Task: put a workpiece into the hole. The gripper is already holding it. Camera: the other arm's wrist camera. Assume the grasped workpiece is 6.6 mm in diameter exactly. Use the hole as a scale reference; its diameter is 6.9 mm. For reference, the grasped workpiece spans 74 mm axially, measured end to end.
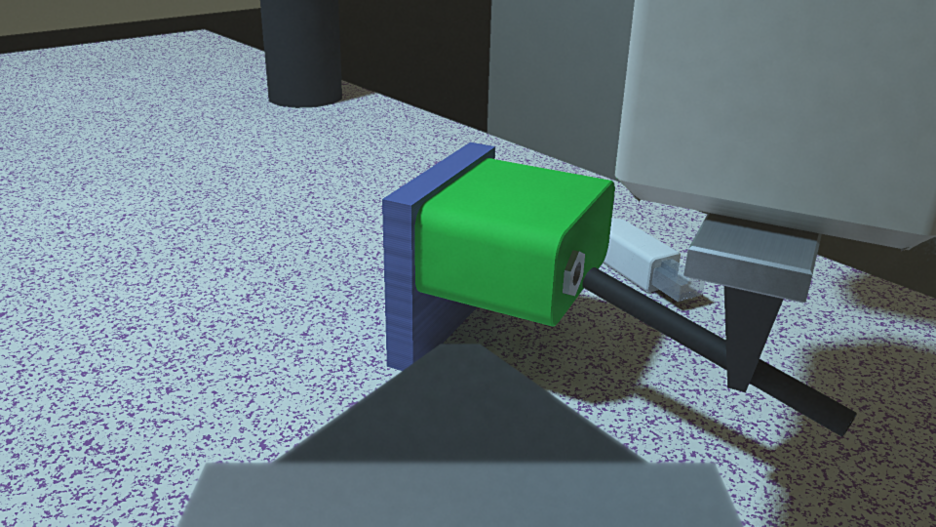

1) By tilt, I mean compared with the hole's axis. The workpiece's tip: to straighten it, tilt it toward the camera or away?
Toward, by 10°.
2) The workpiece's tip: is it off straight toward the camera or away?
Away, by 10°.
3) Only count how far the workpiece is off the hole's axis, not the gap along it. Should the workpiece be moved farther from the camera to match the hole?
Yes
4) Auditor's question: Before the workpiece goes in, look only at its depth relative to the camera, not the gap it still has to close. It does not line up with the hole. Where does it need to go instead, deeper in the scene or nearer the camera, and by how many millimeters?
Deeper in the scene, 4 mm
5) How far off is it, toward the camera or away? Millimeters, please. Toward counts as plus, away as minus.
+4 mm
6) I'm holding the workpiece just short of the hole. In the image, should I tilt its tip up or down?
Down
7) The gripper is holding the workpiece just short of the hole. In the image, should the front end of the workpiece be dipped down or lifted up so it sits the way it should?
down
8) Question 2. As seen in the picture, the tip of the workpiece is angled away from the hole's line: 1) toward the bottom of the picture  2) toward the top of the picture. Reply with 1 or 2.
2
